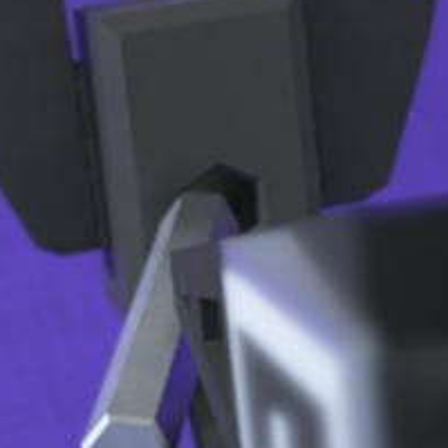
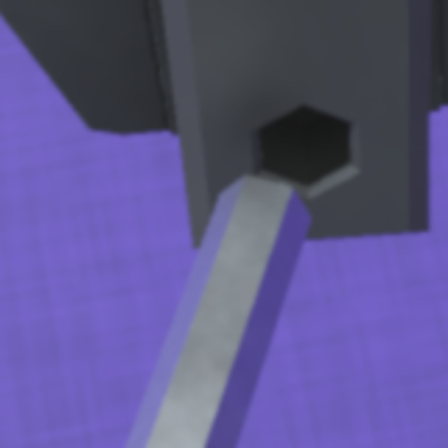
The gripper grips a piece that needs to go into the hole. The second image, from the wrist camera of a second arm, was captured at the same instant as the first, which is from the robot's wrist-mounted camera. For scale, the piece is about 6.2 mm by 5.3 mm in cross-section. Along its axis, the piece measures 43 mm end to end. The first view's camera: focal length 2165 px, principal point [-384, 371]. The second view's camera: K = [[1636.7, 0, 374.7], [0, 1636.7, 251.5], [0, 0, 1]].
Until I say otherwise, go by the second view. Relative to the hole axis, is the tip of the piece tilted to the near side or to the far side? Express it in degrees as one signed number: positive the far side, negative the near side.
-10.1

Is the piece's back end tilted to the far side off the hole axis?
yes

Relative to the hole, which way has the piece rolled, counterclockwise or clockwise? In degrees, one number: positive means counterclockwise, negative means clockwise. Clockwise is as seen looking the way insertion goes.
20.2

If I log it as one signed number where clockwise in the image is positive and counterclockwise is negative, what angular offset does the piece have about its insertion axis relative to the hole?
-20.2°

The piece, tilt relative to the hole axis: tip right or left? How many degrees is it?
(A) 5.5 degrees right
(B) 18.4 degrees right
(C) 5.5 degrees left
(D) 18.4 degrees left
B

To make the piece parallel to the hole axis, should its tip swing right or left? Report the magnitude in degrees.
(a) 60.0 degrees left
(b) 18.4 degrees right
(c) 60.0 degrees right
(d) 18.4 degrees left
d

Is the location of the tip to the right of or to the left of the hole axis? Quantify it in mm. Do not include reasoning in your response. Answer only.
3 mm left

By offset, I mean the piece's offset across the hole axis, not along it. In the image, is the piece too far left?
Yes
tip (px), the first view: [201, 222]
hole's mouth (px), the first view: [222, 209]
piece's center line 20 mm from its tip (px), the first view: [170, 317]
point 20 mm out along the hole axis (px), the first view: [277, 249]
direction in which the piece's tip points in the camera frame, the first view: [0.34, -0.42, 0.84]
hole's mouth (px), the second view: [306, 152]
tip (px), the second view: [267, 201]
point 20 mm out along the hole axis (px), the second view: [325, 367]
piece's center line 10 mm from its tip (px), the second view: [224, 324]
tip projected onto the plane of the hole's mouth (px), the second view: [264, 153]
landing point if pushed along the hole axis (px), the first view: [189, 212]

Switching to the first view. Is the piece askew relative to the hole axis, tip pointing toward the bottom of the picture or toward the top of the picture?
up
